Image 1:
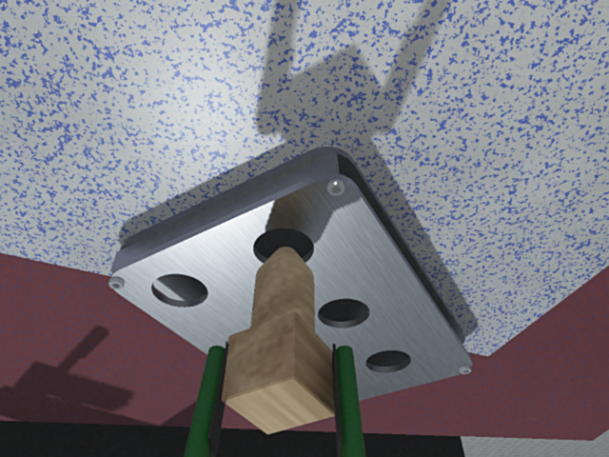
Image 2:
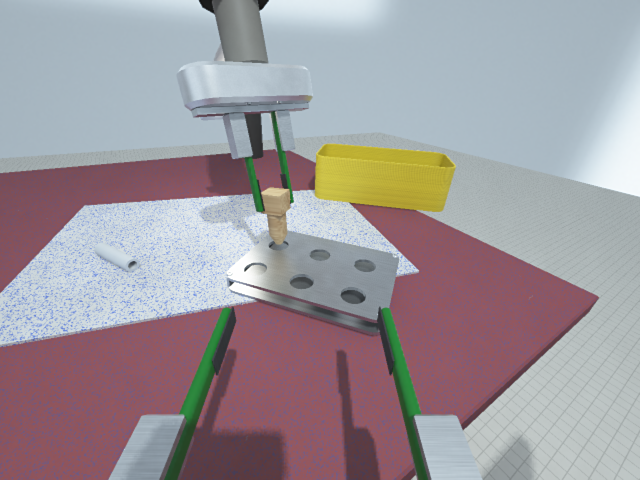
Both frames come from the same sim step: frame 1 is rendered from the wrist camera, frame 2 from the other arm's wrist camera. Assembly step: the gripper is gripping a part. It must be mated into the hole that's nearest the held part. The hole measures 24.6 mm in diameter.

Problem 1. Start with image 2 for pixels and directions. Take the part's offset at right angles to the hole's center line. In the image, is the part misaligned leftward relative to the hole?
No
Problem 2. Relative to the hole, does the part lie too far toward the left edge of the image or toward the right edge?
It lies too far toward the right edge.
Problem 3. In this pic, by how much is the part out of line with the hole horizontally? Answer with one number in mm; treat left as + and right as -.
-0.8 mm
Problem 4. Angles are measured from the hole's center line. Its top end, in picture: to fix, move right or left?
right
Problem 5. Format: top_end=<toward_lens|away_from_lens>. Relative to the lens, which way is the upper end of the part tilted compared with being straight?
top_end=away_from_lens
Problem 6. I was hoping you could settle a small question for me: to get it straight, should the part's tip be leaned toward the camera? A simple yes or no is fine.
No
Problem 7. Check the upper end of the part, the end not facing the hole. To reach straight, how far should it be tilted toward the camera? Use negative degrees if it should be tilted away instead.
3°
